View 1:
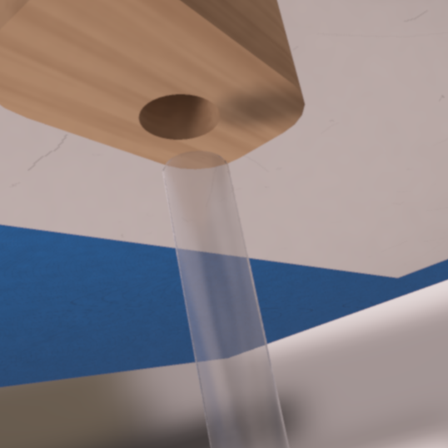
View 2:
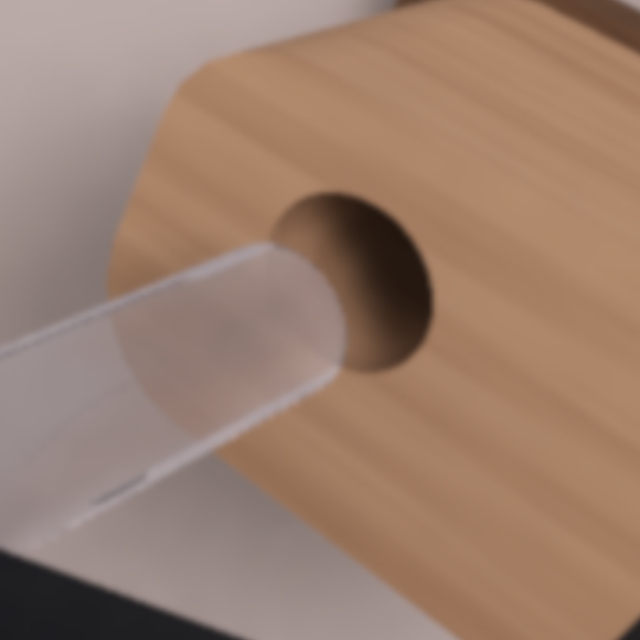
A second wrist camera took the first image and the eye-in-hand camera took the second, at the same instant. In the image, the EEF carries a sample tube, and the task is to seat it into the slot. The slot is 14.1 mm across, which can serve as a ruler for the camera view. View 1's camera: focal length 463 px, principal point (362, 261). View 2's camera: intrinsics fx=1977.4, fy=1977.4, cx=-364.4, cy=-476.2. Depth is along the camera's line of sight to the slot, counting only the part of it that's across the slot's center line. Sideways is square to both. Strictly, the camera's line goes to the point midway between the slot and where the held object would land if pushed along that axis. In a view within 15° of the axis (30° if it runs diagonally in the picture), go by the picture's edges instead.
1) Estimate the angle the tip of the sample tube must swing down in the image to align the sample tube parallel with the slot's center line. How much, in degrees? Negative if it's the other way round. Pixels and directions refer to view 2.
0
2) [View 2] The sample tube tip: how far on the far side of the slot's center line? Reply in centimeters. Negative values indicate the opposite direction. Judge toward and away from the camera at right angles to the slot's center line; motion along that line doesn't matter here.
0.1
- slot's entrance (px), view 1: (180, 118)
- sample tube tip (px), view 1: (195, 165)
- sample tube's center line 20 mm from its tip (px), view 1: (216, 270)
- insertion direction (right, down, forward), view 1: [-0.26, -0.94, 0.24]
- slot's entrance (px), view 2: (347, 281)
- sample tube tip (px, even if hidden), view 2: (282, 316)
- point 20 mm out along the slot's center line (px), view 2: (230, 338)
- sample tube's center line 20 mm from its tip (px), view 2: (152, 379)
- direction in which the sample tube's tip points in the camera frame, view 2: [0.69, 0.06, 0.72]
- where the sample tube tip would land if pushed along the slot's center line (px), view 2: (339, 288)
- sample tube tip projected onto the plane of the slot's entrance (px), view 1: (186, 117)
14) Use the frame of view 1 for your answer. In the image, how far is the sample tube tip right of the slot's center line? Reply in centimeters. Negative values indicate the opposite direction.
0.1
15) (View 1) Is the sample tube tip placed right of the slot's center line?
yes
